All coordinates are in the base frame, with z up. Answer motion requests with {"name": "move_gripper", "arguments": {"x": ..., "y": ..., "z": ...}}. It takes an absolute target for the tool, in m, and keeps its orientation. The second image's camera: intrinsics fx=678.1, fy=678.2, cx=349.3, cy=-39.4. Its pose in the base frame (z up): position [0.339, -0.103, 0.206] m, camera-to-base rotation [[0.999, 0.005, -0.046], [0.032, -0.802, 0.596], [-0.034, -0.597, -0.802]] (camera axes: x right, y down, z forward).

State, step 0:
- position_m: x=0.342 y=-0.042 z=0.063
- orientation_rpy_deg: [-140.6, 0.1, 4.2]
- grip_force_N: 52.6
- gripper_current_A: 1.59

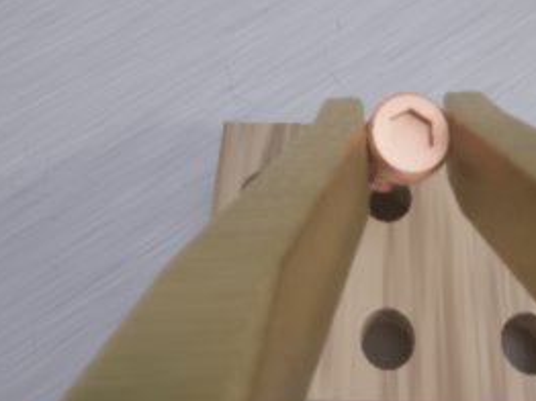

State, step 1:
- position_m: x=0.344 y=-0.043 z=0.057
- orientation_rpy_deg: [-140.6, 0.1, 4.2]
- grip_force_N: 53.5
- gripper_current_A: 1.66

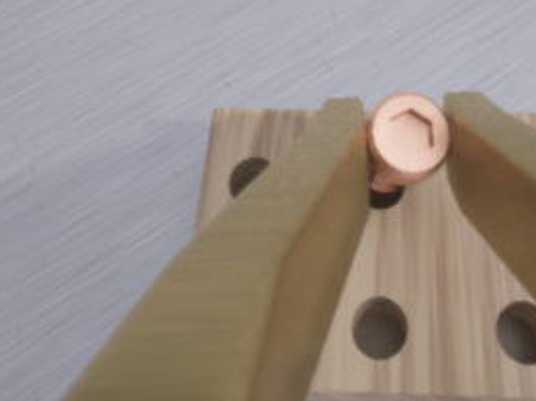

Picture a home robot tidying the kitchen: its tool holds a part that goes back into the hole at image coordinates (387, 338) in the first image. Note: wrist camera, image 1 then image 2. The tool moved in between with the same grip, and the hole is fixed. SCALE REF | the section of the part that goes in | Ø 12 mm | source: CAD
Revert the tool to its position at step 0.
{"name": "move_gripper", "arguments": {"x": 0.342, "y": -0.042, "z": 0.063}}
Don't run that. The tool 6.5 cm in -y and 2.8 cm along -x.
{"name": "move_gripper", "arguments": {"x": 0.316, "y": -0.108, "z": 0.057}}
